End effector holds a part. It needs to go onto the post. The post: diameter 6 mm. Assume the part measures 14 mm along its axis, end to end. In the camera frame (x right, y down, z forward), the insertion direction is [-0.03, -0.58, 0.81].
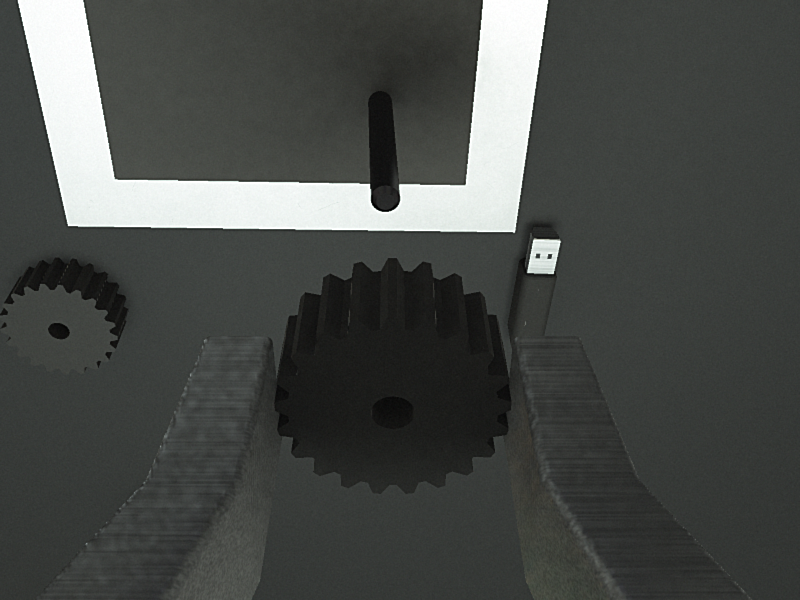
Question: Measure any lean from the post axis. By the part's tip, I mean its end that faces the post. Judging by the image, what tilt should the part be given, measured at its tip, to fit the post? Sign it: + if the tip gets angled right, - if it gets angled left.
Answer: -2°

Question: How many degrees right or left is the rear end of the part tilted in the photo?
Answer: 2° left.

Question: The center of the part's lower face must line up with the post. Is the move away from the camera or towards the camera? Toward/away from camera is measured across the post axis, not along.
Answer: Towards

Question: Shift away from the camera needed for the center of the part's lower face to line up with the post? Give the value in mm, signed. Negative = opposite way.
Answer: -2.5

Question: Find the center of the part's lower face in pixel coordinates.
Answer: (392, 350)

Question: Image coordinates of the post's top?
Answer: (385, 201)

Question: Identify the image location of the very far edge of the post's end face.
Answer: (386, 209)

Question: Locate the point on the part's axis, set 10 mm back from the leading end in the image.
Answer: (392, 393)

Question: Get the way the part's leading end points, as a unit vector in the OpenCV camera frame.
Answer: [0.00, -0.58, 0.81]

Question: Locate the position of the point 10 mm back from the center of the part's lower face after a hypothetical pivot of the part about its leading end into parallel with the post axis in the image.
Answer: (395, 393)

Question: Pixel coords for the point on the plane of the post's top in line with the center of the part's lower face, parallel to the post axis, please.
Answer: (385, 212)
